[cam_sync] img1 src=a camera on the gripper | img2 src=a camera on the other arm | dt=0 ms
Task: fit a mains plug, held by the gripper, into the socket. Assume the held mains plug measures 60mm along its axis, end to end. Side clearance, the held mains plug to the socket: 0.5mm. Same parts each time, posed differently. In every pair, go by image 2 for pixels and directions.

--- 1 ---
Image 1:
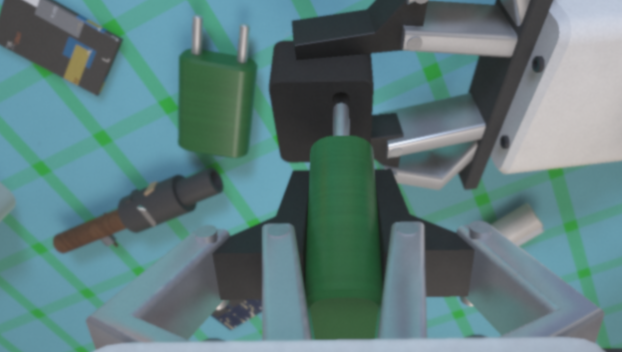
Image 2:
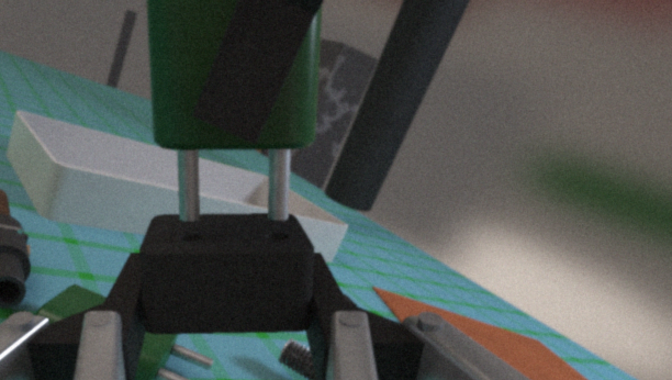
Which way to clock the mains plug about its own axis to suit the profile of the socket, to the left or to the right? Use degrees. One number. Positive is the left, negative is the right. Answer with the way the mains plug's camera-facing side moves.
0.0
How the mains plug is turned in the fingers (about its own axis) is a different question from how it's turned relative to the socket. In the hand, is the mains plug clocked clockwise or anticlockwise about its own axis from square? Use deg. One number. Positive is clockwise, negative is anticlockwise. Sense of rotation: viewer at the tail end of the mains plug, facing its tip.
0.0
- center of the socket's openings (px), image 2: (233, 236)

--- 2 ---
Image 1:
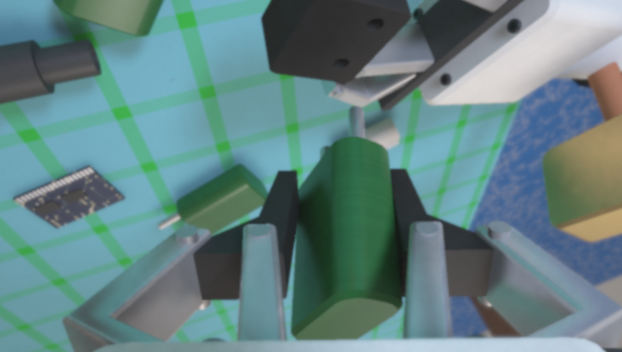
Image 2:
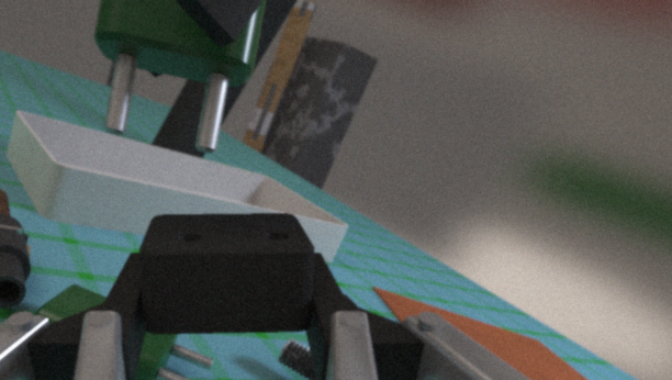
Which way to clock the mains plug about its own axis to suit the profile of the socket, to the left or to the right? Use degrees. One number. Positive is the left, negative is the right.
1.0
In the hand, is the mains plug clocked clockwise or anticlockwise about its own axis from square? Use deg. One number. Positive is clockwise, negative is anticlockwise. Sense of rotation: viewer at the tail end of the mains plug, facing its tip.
28.0
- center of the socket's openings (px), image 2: (233, 236)

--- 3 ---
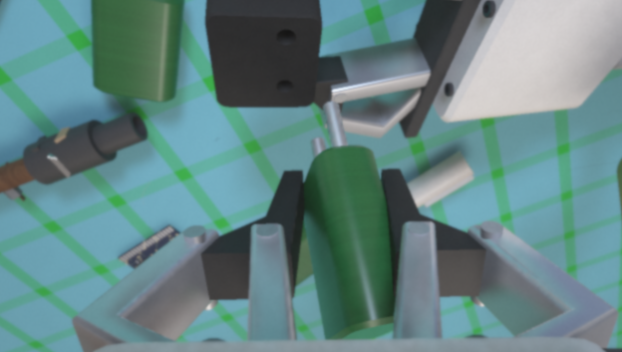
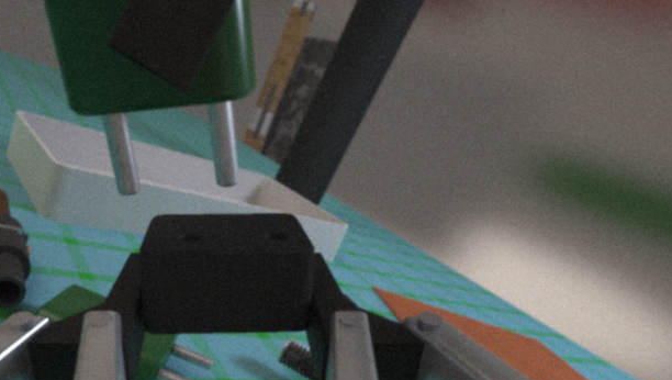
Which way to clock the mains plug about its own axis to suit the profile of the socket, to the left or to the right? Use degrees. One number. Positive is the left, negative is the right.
-5.9
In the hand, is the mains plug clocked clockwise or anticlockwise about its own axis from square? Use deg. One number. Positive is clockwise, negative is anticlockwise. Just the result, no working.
14.5
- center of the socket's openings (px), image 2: (233, 236)

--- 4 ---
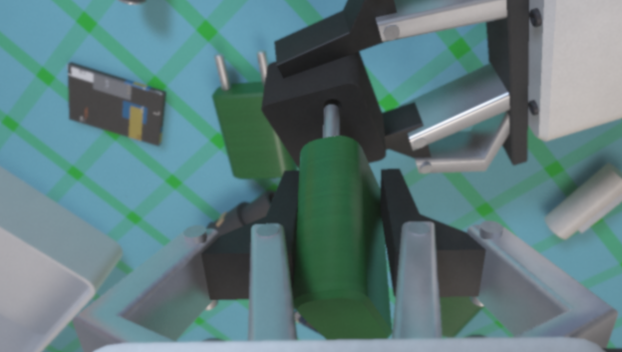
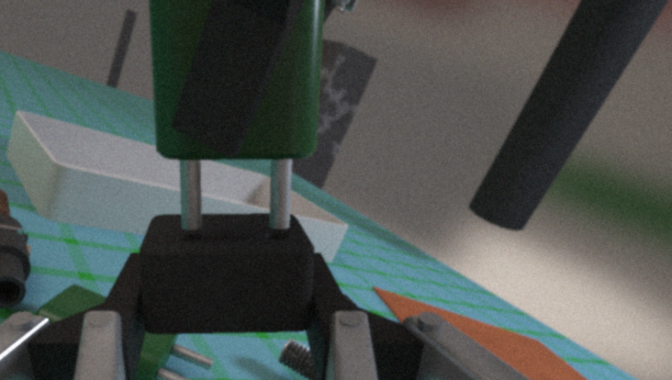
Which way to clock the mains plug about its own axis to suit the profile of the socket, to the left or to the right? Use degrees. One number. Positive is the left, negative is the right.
0.0
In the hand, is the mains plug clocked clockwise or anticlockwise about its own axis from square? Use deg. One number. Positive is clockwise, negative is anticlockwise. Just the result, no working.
-17.9
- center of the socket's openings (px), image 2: (233, 236)

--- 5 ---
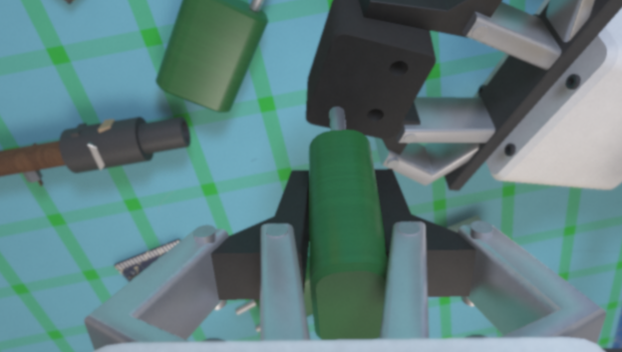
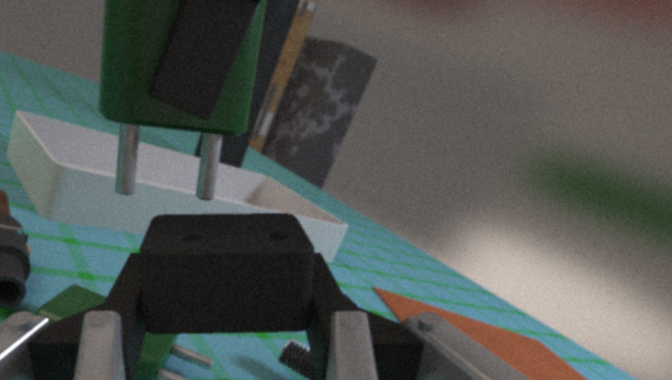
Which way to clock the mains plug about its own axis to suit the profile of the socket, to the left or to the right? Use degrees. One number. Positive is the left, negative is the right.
17.6
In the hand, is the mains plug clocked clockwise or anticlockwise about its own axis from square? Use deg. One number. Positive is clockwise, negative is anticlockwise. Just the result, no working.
-0.2
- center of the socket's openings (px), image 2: (233, 236)
